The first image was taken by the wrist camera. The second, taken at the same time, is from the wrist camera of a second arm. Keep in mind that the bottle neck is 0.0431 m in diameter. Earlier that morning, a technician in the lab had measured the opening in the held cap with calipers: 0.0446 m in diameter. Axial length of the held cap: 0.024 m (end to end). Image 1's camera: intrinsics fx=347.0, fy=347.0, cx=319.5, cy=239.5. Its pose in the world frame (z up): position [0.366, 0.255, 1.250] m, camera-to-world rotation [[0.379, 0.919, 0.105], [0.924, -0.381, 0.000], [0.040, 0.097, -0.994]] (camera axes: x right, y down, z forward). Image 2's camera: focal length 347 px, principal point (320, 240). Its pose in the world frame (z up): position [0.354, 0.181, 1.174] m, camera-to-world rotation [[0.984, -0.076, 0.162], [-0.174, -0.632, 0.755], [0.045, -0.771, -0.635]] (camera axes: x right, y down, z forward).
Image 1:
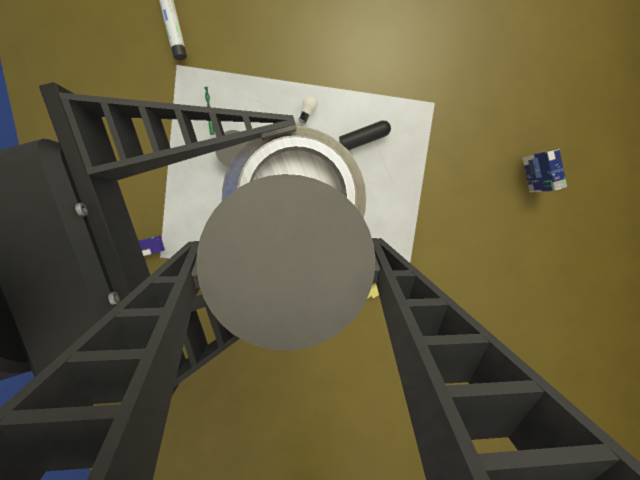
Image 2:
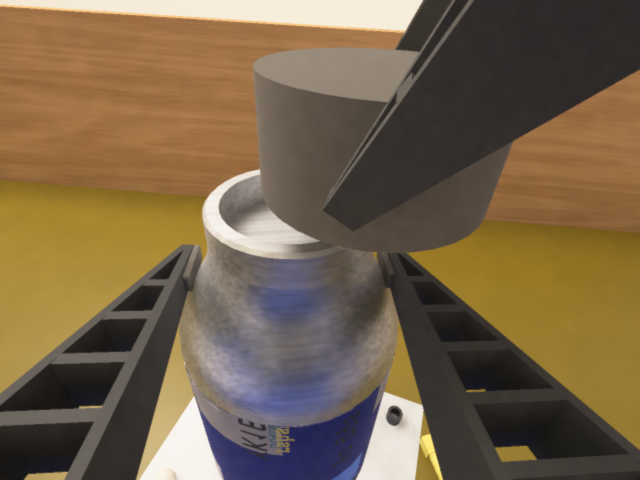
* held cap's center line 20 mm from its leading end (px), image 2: (384, 89)
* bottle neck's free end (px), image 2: (291, 201)
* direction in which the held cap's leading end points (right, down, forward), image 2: [-0.04, 0.81, 0.59]
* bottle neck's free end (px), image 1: (297, 196)
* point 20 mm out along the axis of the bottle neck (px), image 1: (299, 194)
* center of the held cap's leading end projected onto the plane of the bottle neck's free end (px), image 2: (365, 221)
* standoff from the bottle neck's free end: 9.0 mm
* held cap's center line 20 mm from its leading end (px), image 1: (287, 262)
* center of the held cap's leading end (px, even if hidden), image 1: (287, 253)
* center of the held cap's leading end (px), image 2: (370, 186)
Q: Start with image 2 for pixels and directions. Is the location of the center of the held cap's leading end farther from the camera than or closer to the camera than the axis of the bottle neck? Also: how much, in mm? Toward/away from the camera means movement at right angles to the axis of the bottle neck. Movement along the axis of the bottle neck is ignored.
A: closer, 6.7 mm
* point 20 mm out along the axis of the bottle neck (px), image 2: (291, 121)
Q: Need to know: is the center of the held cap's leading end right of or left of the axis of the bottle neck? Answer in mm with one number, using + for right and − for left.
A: 18.3
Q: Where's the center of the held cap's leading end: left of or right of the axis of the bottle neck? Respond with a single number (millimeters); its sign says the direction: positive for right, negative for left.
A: 18.3
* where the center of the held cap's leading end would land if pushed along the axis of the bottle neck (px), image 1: (287, 250)
